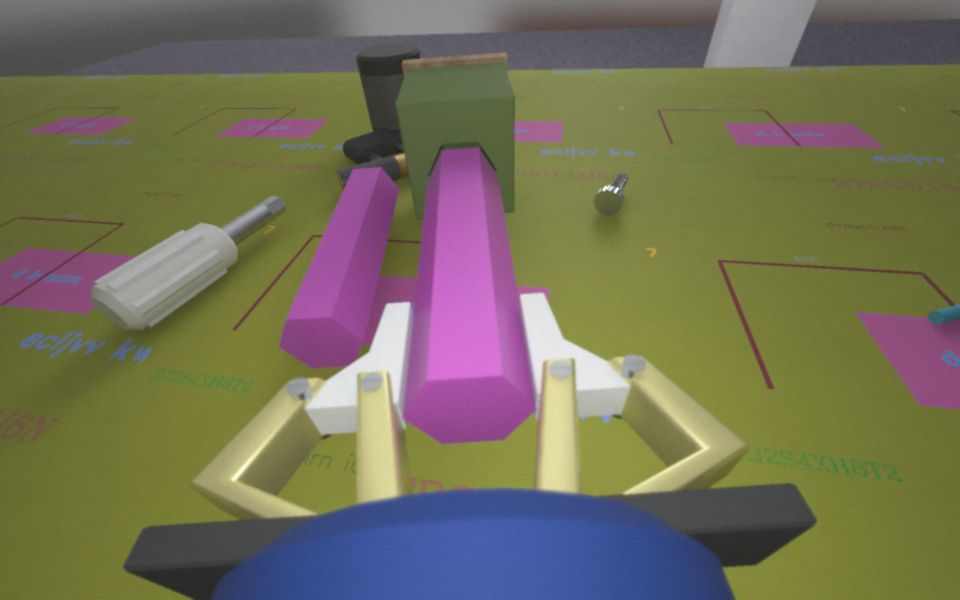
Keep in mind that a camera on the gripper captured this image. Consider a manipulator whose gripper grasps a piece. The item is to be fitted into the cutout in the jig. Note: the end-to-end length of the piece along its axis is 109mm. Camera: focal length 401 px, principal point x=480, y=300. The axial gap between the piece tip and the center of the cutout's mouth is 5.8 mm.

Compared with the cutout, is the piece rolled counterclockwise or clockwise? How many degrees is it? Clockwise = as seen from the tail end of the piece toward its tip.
0°
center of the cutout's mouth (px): x=462, y=172
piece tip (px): x=462, y=178
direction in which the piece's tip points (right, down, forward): [-0.04, -0.68, 0.73]
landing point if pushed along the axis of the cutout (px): x=462, y=172
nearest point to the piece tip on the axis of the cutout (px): x=462, y=179
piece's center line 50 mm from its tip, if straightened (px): x=464, y=250
